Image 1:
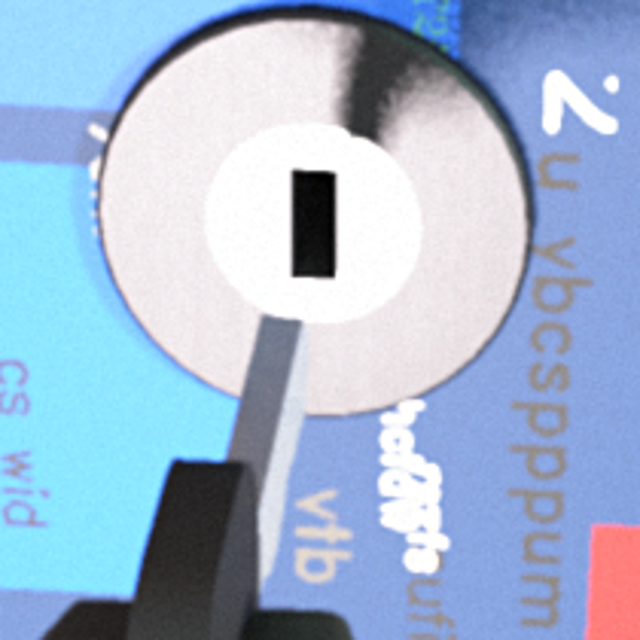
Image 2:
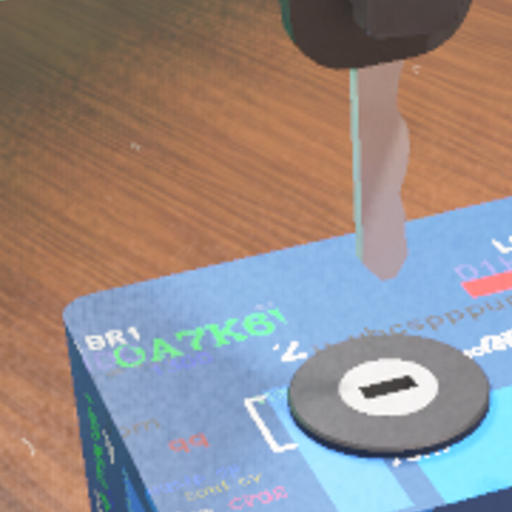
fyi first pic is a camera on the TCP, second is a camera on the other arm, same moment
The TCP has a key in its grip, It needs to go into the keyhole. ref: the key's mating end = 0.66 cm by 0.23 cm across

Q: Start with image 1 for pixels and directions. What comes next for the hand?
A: It's lined up and straight, so guide it straight in.
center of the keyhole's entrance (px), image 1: (313, 224)
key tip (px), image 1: (288, 346)
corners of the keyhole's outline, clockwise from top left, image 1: (287, 165), (339, 168), (339, 282), (288, 279)
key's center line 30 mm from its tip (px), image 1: (223, 619)
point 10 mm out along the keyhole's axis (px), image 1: (296, 294)
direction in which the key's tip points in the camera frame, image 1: [0.00, -0.53, 0.85]
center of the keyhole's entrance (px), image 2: (388, 387)
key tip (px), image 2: (385, 275)
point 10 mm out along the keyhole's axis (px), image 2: (386, 322)
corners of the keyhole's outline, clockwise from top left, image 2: (357, 387), (409, 374), (419, 386), (366, 400)
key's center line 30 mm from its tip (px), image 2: (379, 51)
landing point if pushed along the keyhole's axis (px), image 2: (387, 386)
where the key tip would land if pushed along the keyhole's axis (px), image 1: (317, 224)
